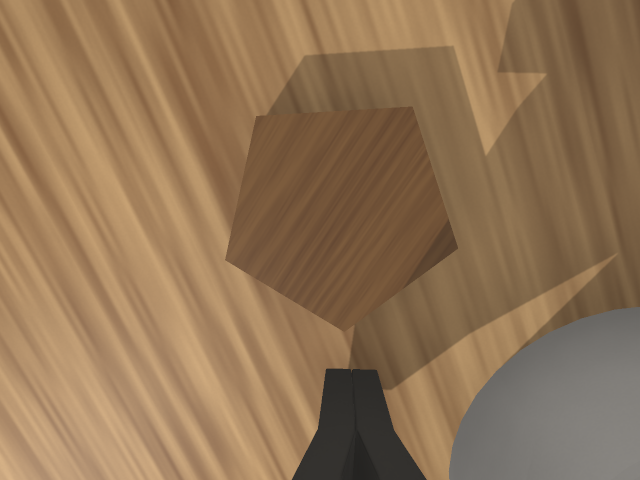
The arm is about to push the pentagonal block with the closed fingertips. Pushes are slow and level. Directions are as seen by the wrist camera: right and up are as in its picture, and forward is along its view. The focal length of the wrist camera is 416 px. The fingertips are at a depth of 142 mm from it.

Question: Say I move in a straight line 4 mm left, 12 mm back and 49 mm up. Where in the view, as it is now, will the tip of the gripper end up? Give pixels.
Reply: (340, 254)

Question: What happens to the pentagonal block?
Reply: It slides along with almost no turn.
